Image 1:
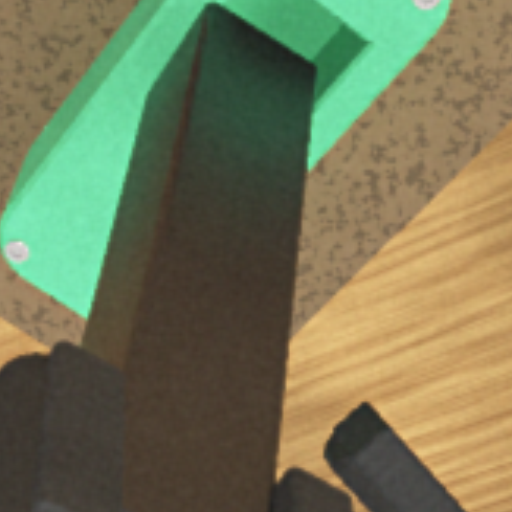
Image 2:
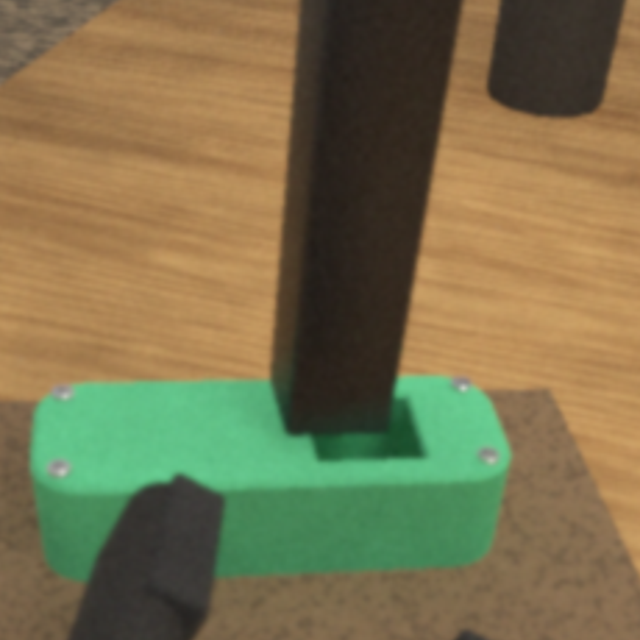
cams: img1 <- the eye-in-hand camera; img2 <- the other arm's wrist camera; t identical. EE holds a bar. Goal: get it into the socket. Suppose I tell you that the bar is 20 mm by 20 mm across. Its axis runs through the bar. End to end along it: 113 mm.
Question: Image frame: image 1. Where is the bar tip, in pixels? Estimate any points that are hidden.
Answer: (230, 84)
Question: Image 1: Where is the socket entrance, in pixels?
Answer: (274, 54)
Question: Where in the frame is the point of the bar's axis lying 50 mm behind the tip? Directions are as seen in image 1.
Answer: (197, 261)
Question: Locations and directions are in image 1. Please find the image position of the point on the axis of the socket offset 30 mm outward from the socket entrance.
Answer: (253, 157)
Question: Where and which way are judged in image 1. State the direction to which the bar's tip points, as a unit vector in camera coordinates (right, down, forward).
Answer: [0.11, -0.67, 0.73]
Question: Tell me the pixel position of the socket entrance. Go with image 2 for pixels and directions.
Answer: (363, 425)
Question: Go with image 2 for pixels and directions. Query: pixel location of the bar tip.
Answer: (328, 404)
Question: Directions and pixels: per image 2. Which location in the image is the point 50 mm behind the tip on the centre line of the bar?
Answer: (361, 140)
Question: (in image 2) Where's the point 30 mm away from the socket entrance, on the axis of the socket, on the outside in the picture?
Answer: (377, 281)
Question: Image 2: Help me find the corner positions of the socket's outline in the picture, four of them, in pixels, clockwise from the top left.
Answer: (304, 397), (405, 394), (425, 456), (317, 459)
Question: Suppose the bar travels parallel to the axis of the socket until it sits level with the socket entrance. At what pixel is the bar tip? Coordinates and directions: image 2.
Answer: (327, 417)
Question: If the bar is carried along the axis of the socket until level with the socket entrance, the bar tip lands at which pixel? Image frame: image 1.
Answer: (233, 74)
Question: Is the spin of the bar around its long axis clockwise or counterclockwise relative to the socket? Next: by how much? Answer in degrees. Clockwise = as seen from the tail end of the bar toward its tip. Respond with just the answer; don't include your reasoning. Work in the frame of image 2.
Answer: counterclockwise, 4.1°
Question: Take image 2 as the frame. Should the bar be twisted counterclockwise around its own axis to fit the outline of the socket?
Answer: no
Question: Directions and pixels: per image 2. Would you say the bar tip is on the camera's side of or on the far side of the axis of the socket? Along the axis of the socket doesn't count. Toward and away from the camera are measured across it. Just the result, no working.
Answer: far side
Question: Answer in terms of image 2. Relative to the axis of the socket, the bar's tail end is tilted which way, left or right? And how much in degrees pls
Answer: right, 2.5°
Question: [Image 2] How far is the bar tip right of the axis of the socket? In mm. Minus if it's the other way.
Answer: -7.1
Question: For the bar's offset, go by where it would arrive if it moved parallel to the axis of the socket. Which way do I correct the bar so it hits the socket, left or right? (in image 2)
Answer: right
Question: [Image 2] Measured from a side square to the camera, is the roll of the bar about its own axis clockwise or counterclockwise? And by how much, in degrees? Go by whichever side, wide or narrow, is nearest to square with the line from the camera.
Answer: counterclockwise, 15.8°
